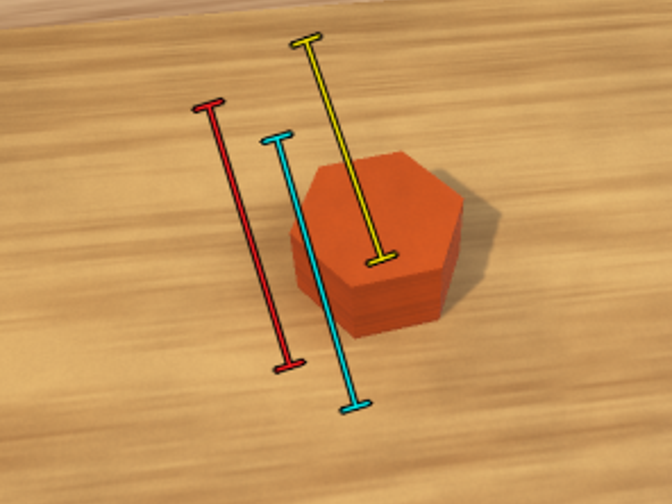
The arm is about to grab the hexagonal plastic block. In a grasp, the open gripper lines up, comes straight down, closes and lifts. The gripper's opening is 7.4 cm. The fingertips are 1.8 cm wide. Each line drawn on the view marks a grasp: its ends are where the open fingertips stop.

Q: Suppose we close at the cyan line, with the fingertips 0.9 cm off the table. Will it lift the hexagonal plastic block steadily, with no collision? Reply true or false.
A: true
